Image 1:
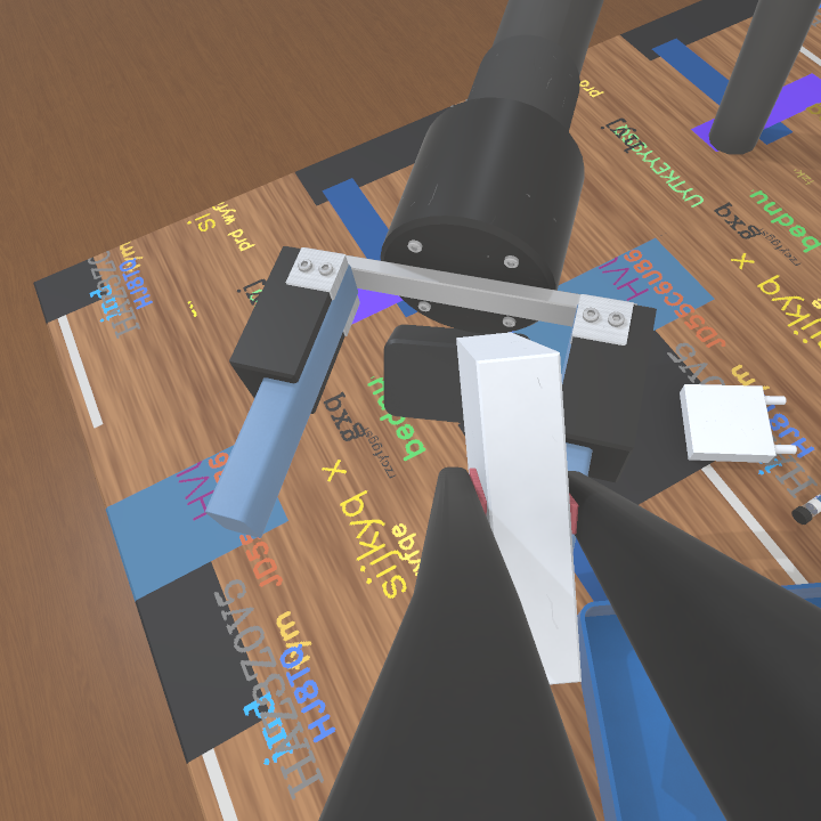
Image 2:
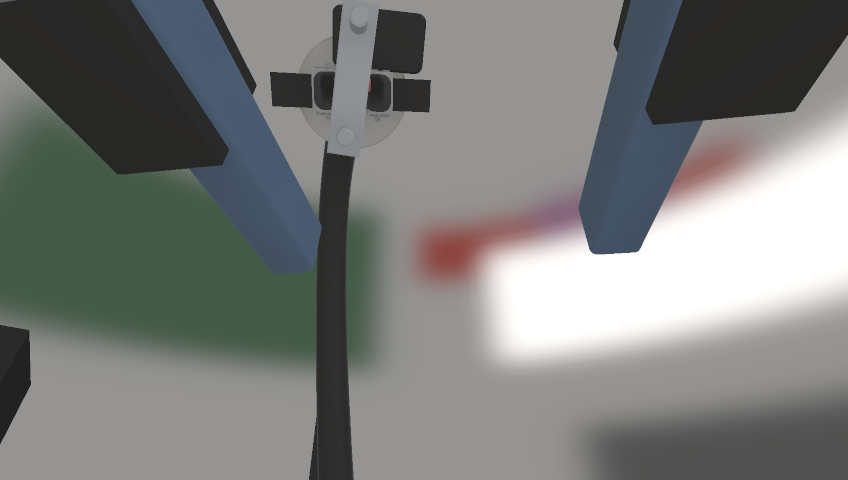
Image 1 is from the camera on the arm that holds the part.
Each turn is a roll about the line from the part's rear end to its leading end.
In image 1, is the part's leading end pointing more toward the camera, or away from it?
away
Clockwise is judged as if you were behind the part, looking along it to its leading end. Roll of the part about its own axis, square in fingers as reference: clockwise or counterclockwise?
counterclockwise
